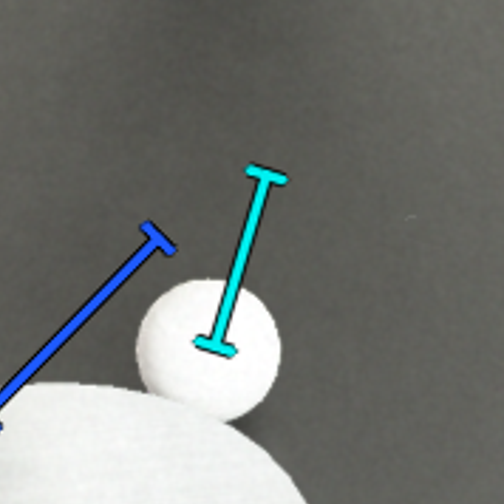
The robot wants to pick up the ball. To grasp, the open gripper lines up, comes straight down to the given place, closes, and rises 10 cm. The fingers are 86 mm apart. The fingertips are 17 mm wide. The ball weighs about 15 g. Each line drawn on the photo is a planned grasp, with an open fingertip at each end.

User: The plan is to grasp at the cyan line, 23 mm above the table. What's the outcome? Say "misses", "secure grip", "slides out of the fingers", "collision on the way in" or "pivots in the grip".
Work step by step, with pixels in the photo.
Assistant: Open fingertips: [214, 346] and [266, 175]
Way in: a finger hits the ball at [200, 306].
Answer: collision on the way in
